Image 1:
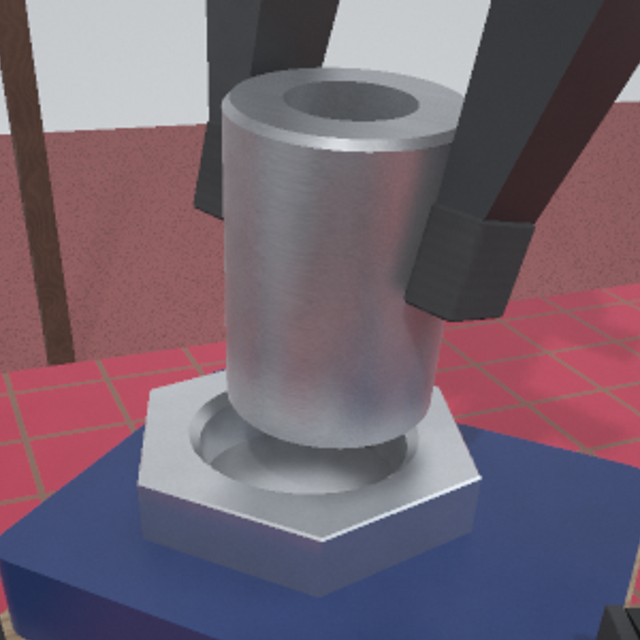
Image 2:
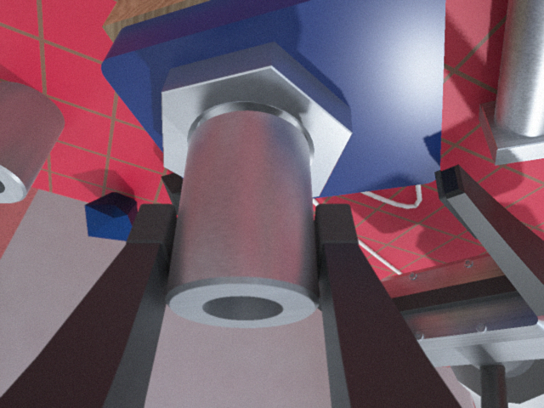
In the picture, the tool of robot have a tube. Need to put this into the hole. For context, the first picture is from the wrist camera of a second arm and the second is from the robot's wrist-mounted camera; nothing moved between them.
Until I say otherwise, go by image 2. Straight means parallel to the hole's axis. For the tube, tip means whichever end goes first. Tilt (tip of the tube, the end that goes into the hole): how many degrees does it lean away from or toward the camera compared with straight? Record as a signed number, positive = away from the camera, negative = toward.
-3°
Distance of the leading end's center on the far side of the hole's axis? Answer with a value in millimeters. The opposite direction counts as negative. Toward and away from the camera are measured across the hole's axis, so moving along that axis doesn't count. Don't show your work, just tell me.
-6.1
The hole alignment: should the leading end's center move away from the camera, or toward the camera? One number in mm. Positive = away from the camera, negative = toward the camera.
+6.1
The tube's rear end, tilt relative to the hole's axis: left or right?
right
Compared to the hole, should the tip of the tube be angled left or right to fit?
Right.
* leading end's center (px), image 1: [329, 387]
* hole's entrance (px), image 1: [304, 429]
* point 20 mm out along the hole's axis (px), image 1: [307, 332]
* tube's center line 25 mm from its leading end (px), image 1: [338, 263]
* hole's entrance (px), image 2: [250, 151]
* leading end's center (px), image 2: [249, 154]
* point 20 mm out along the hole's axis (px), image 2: [244, 197]
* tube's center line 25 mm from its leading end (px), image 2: [246, 221]
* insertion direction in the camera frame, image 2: [0.07, -0.81, 0.58]
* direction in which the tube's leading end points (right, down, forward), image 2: [0.00, -0.85, 0.53]
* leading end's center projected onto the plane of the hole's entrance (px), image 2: [251, 139]
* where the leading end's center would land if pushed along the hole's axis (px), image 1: [327, 420]
